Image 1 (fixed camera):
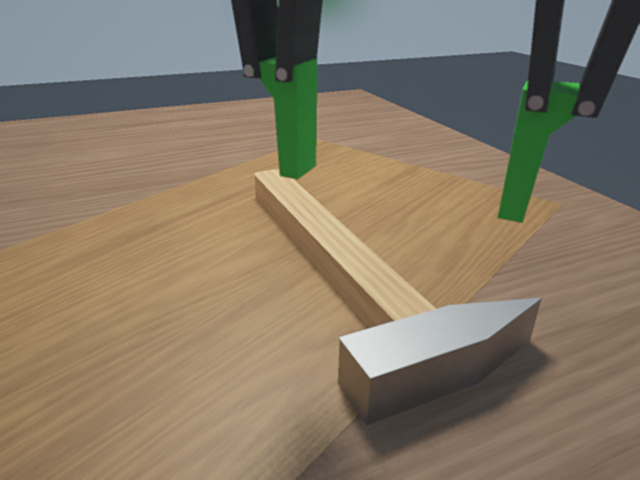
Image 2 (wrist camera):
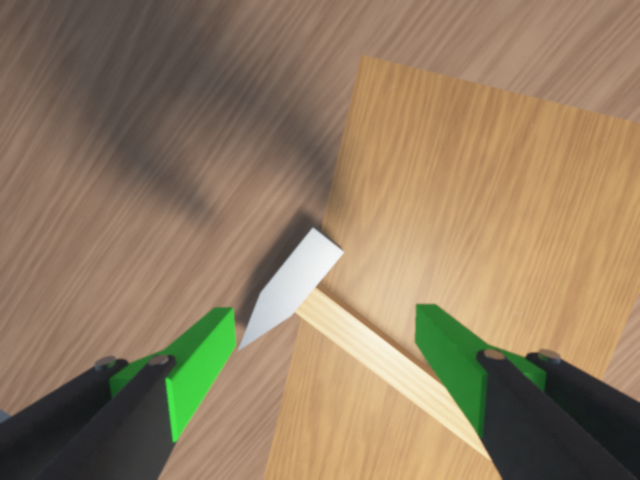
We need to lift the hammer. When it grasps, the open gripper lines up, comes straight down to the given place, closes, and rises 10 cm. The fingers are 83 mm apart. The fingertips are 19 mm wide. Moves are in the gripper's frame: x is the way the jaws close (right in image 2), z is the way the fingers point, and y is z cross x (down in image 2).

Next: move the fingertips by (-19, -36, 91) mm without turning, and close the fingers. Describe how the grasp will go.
It slips out as the fingers close.
